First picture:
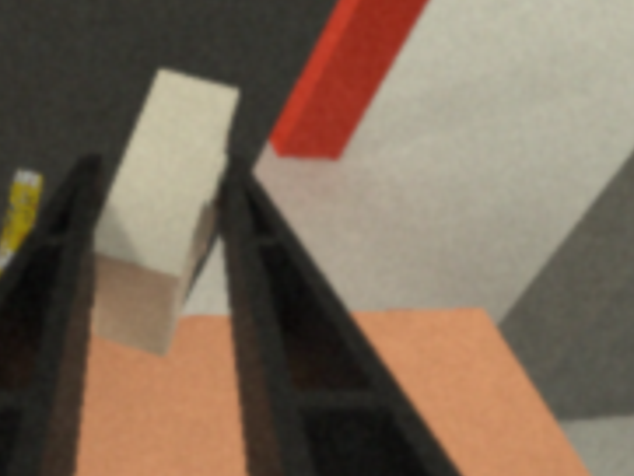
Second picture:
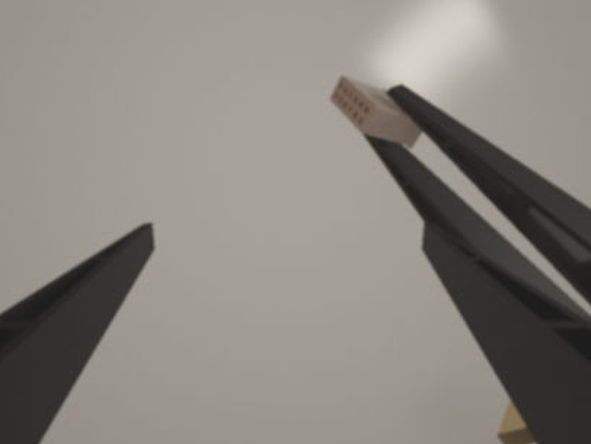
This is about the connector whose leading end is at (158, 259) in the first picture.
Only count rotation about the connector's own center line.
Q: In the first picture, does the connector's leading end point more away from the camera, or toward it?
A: away
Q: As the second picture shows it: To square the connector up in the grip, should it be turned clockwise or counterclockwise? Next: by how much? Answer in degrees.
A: clockwise, 17 deg
